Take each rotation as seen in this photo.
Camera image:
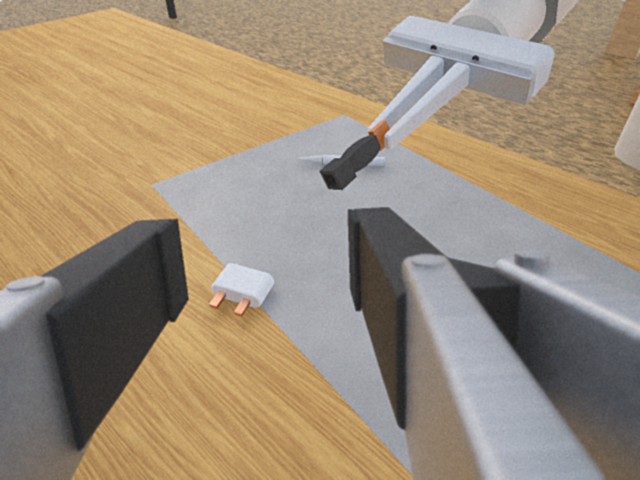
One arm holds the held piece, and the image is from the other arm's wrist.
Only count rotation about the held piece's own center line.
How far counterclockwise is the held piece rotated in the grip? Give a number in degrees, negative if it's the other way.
24
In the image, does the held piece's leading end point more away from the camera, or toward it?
toward
